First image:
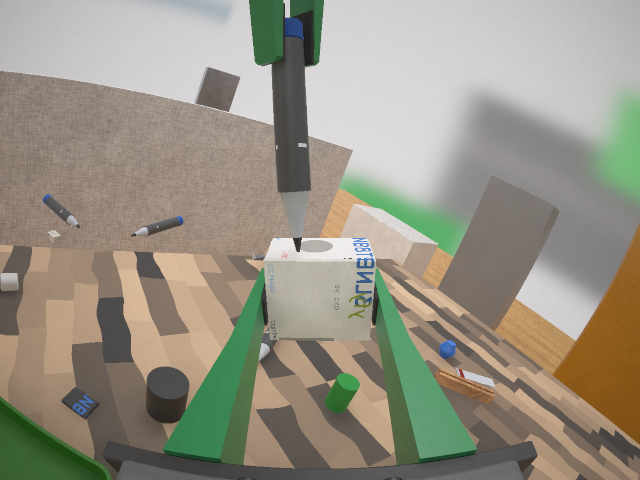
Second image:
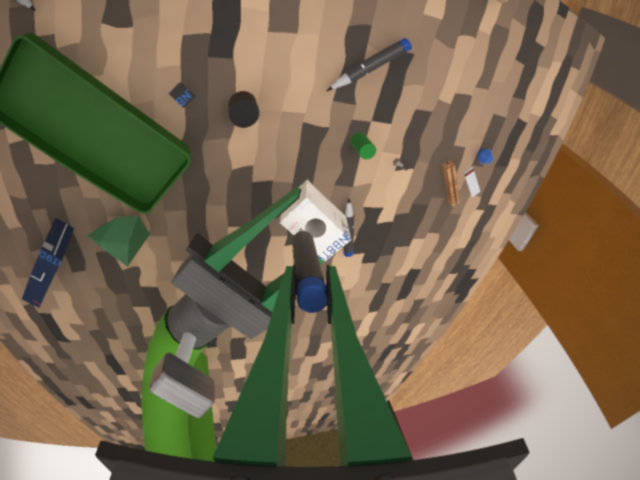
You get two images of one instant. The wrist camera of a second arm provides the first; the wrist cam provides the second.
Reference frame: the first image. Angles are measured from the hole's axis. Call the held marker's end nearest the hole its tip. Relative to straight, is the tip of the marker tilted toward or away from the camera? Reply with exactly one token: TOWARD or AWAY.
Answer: TOWARD
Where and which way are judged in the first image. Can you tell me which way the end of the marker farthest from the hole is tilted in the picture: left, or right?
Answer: Left
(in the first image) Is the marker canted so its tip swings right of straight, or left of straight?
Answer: Right
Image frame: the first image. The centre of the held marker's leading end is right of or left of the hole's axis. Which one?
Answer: left
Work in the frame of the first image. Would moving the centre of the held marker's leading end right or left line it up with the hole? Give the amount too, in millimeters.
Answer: right, 7.5 mm
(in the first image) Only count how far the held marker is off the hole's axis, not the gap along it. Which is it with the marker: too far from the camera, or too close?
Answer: Too close to the camera, 7.4 mm.
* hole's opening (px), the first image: (315, 245)
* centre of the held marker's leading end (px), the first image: (298, 251)
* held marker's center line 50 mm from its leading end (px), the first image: (291, 133)
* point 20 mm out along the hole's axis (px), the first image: (315, 202)
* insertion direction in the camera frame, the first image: [0.00, 0.94, 0.34]
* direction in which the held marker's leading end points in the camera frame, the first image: [0.05, 0.98, 0.18]
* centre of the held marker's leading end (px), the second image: (300, 228)
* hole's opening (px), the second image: (315, 228)
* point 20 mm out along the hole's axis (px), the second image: (316, 241)
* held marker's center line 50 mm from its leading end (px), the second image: (305, 255)
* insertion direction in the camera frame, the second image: [-0.02, -0.48, 0.88]
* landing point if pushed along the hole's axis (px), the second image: (300, 228)
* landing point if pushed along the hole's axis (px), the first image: (298, 252)
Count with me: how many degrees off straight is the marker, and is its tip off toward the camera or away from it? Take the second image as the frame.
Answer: 9 degrees, away from the camera.
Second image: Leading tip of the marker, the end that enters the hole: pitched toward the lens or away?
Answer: Away
